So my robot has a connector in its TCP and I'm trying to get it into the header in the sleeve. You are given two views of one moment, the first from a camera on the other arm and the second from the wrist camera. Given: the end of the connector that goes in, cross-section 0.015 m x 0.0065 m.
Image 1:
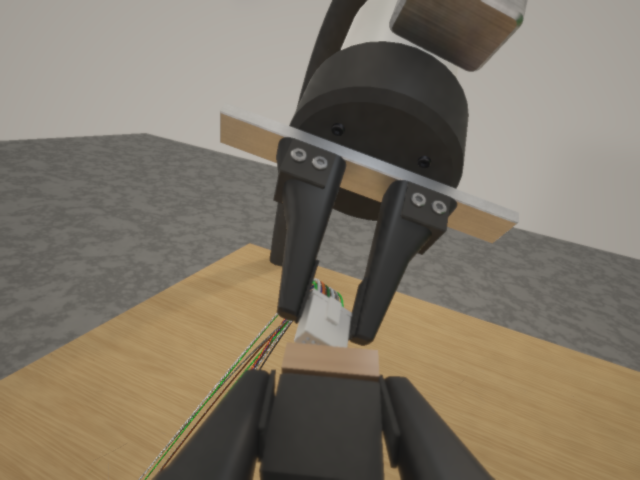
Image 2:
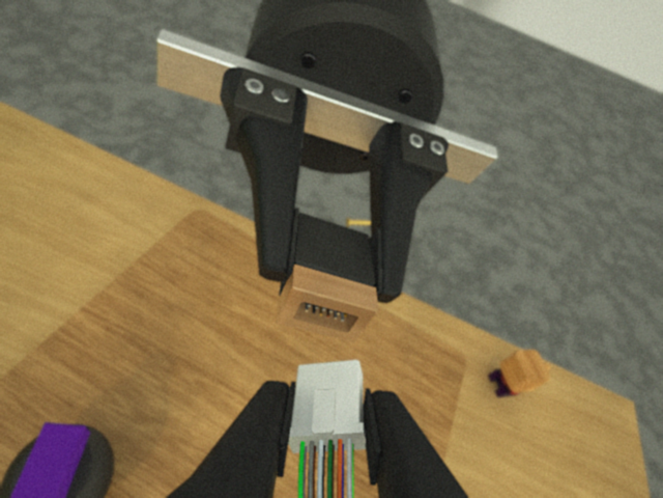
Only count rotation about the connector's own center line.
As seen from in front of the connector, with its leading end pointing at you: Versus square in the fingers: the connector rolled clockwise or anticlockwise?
Clockwise

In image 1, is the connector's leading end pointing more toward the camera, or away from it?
Toward

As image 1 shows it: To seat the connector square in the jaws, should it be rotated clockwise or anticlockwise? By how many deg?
17° anticlockwise

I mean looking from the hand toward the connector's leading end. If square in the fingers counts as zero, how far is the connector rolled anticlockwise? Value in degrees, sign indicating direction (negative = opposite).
+17
